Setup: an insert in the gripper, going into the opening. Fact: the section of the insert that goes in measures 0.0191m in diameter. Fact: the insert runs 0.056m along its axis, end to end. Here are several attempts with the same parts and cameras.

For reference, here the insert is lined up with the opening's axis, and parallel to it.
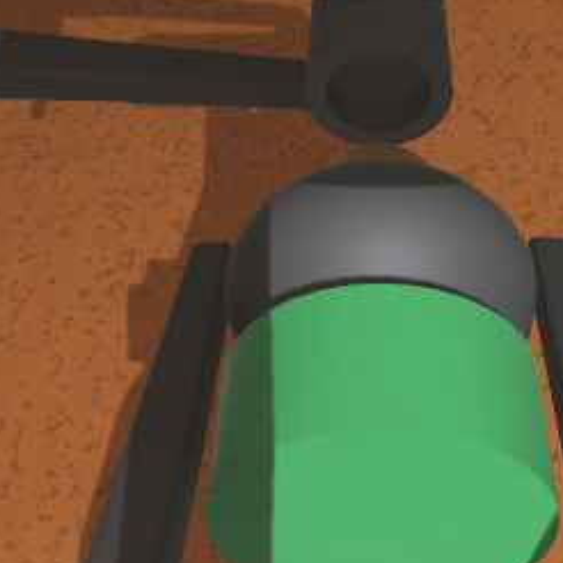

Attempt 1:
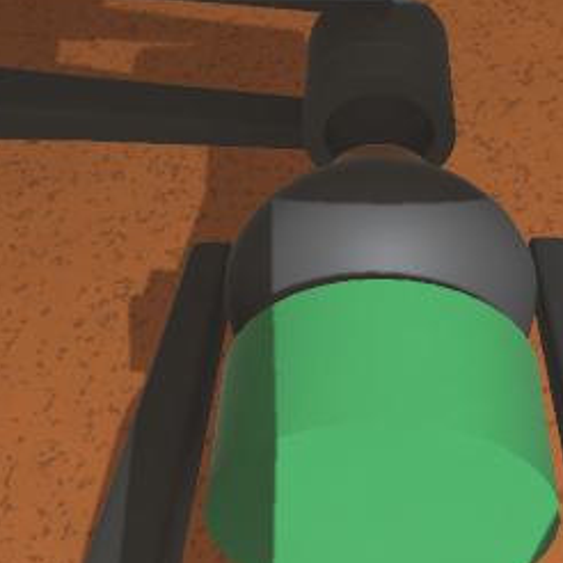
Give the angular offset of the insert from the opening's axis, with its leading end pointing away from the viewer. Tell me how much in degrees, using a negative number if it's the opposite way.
0.0
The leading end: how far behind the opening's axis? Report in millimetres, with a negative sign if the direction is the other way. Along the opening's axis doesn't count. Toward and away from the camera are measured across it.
0.1
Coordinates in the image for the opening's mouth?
(378, 135)

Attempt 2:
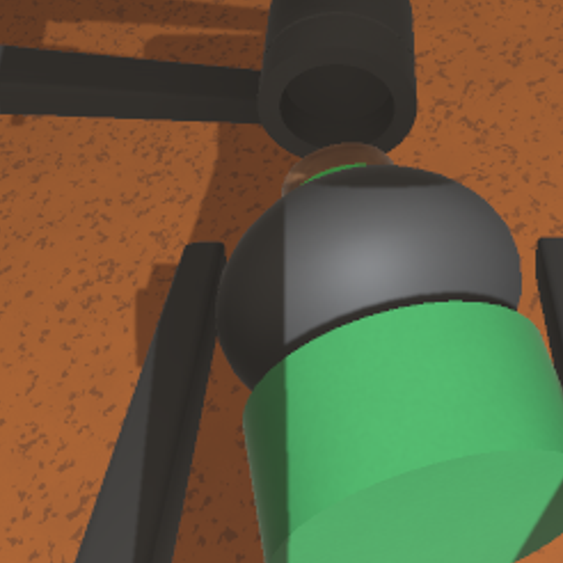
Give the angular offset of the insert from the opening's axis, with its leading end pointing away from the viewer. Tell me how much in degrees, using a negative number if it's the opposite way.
-5.8
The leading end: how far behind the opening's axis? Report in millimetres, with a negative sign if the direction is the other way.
6.1
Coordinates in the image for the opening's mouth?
(337, 108)

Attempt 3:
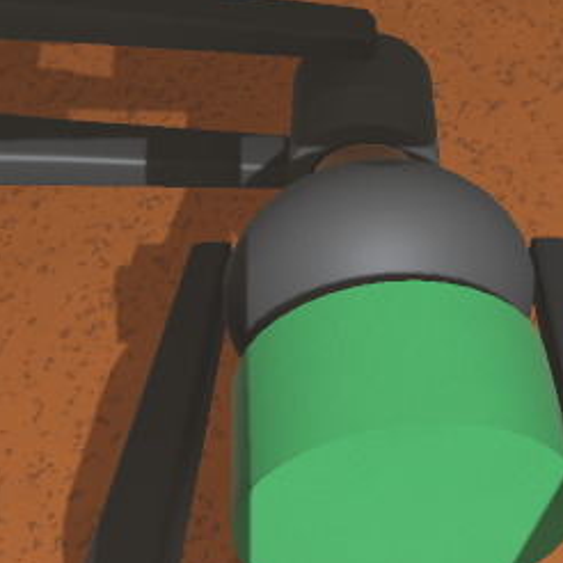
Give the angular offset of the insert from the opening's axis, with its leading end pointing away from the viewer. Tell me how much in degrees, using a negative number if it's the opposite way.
0.2
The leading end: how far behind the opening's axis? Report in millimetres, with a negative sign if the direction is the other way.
-7.1
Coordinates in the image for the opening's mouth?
(364, 180)
